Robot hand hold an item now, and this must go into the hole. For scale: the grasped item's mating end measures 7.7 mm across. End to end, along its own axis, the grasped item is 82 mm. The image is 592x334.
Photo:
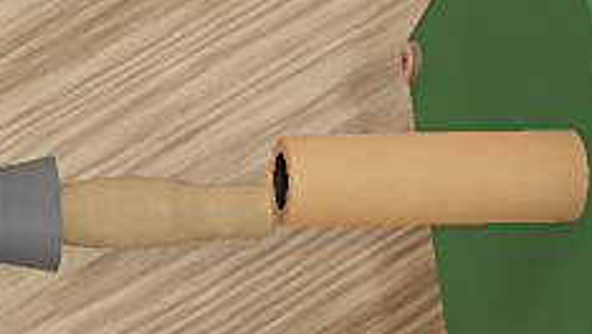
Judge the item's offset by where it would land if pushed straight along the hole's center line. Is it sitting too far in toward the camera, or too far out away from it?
Too far in toward the camera

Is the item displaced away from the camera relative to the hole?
No

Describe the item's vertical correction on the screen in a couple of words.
Move it up

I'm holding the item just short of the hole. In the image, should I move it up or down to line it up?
up
